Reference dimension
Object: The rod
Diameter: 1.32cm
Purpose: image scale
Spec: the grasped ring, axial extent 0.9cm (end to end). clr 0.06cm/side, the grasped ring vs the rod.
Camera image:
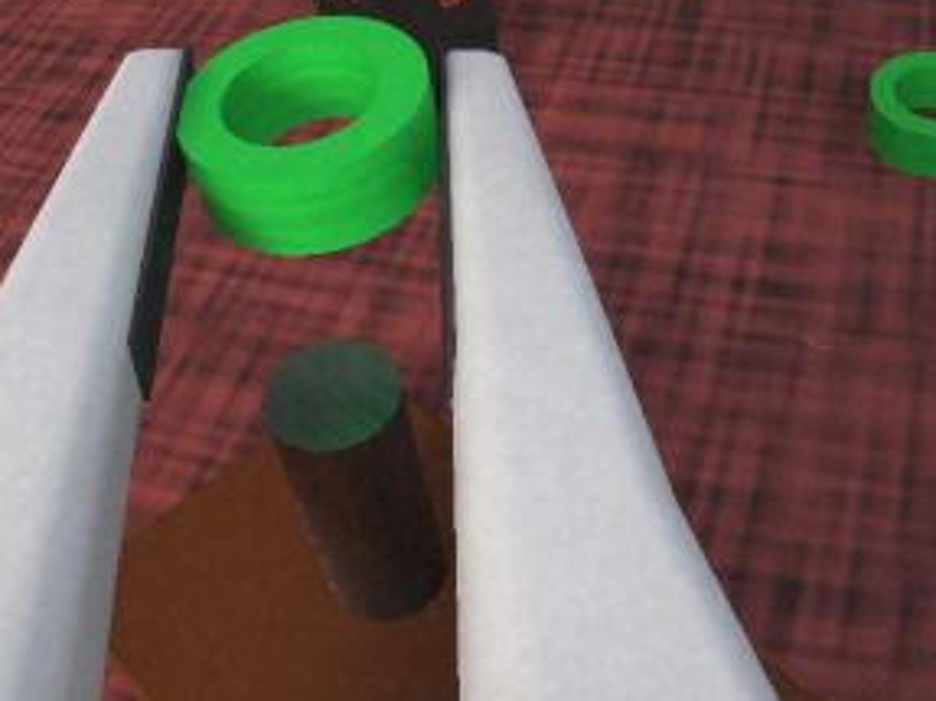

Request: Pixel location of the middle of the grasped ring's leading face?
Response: [321, 168]

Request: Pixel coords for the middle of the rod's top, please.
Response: [330, 393]

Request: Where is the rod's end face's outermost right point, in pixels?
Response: [399, 373]

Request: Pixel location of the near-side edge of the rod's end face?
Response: [345, 447]

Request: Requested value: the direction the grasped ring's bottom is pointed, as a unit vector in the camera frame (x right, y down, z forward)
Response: [0.19, 0.78, 0.60]

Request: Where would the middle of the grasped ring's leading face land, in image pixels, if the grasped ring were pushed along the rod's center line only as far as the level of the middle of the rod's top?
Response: [352, 281]

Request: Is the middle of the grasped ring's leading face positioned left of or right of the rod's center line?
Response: right

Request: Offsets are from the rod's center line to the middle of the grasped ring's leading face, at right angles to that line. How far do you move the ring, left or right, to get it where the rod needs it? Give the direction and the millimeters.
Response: 4.9 mm left

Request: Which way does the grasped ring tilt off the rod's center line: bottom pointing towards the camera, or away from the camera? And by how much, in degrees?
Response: away, 0.3°

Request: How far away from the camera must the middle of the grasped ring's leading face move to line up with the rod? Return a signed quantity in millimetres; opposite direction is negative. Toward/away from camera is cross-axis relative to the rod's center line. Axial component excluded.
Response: -13.3

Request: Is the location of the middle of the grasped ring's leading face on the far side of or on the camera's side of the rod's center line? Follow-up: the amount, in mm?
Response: far side, 13.3 mm
